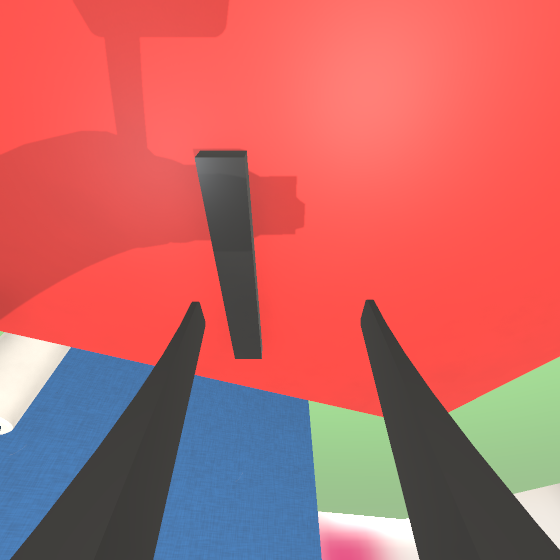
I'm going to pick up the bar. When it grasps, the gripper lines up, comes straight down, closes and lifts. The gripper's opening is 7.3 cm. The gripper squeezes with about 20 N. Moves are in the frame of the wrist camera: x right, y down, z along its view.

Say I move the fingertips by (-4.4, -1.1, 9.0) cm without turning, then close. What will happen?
It's held firmly, and lifts cleanly.
